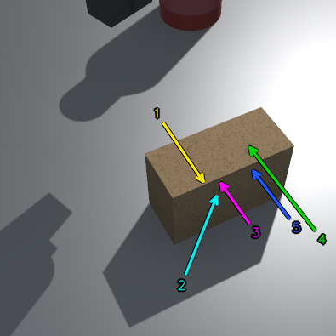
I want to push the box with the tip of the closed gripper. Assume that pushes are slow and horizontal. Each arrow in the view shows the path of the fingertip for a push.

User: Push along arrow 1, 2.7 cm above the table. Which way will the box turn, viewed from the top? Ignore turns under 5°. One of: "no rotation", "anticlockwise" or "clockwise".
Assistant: anticlockwise
